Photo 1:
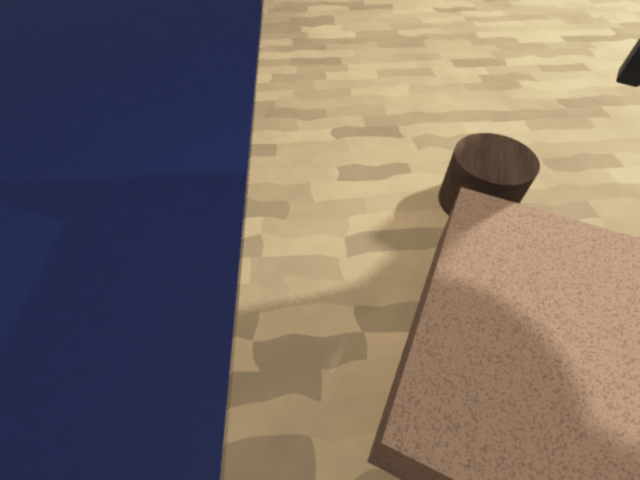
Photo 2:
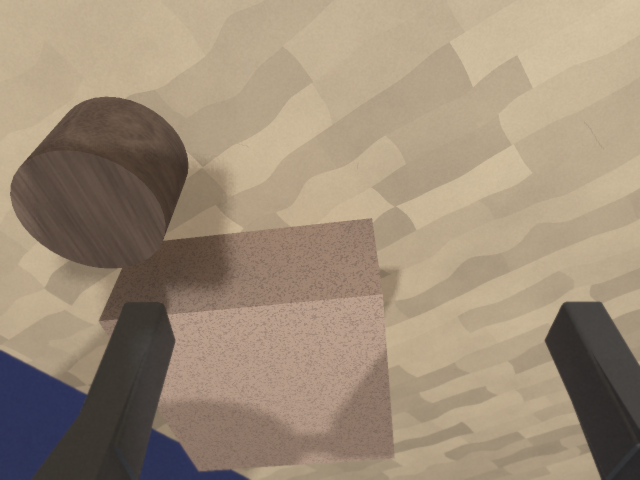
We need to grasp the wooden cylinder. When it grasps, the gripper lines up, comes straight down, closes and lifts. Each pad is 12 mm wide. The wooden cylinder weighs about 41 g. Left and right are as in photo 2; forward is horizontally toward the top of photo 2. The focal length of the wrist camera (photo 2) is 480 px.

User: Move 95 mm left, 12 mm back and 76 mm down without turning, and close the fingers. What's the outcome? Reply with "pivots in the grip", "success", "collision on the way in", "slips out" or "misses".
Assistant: success
